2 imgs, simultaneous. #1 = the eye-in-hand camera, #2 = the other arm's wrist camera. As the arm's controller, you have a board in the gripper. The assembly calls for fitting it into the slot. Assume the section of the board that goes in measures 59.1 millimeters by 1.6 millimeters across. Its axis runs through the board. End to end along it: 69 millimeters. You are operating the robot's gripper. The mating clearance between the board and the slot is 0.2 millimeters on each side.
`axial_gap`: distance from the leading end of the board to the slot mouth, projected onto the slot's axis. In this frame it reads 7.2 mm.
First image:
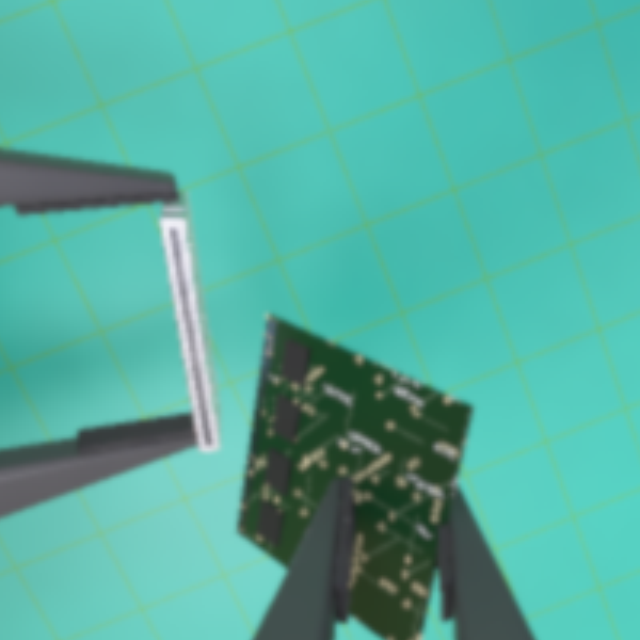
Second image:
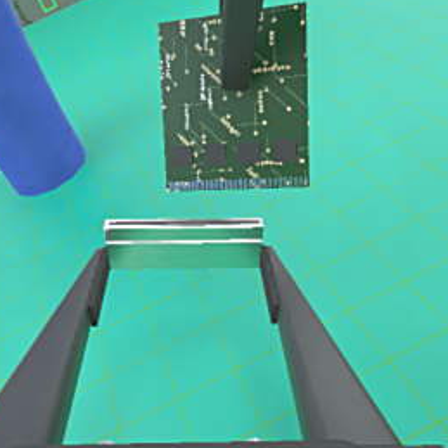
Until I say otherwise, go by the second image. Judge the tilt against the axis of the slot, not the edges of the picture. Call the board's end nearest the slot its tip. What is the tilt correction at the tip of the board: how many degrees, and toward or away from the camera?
33° away from the camera
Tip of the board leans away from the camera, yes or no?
No
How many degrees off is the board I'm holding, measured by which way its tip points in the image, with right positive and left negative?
3°
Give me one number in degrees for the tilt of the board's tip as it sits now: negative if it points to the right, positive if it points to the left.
-3°
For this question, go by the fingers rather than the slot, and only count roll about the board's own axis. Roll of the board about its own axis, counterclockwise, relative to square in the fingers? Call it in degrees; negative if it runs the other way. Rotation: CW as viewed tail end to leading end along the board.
-16
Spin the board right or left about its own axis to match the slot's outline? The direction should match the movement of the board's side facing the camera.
right
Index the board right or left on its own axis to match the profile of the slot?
right
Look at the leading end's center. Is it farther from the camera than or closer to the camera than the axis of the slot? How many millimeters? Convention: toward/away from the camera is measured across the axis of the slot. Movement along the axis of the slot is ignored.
farther, 13.1 mm
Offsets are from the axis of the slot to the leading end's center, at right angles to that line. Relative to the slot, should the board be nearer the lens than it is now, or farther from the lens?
Nearer
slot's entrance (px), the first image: (192, 344)
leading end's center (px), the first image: (253, 426)
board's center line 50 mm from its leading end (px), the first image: (383, 504)
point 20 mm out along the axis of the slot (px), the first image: (190, 383)
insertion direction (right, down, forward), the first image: [-0.21, -0.53, 0.82]
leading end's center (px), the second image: (235, 189)
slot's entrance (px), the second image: (183, 222)
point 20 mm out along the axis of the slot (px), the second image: (182, 180)
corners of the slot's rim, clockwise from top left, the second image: (110, 221), (257, 220), (257, 223), (109, 225)
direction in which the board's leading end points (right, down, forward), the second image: [0.04, 0.99, 0.11]
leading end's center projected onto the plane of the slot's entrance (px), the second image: (234, 203)
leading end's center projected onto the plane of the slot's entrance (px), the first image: (252, 412)
